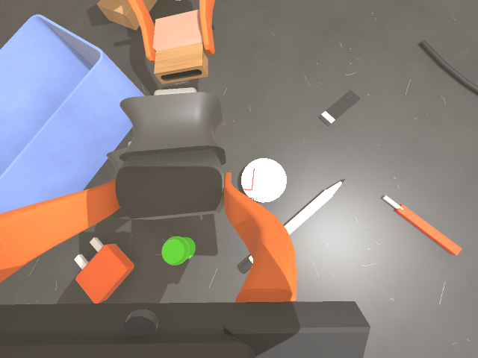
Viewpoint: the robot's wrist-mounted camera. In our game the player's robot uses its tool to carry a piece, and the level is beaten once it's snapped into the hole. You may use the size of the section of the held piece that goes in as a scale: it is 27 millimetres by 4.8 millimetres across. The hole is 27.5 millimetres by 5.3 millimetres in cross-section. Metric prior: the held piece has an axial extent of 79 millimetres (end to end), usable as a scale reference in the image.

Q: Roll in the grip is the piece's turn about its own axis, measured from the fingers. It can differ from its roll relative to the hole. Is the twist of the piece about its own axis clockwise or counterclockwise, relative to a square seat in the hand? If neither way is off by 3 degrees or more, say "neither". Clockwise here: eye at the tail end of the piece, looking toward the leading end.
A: neither
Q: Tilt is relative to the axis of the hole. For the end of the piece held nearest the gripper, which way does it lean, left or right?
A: right
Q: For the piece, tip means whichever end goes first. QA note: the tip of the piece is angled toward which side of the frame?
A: Left
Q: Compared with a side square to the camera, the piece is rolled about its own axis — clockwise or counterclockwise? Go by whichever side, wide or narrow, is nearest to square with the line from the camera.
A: counterclockwise
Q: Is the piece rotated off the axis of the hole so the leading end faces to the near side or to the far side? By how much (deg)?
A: 2 degrees to the near side
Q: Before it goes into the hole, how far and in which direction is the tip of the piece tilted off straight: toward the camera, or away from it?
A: 2° toward the camera
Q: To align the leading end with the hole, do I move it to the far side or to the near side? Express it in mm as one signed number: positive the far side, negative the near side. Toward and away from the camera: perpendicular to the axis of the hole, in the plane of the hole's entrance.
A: -4
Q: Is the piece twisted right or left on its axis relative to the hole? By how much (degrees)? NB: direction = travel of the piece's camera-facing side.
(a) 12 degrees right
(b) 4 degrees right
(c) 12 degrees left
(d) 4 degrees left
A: a
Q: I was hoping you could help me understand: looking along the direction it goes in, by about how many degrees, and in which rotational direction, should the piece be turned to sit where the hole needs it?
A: 12° counterclockwise
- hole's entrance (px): x=181, y=75
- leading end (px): x=175, y=90
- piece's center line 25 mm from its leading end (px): x=177, y=127
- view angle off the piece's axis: 57 degrees
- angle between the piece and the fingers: 61 degrees
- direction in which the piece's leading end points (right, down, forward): [-0.10, -0.97, 0.21]
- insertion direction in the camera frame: [-0.03, -0.96, 0.28]
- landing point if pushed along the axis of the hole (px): x=176, y=78
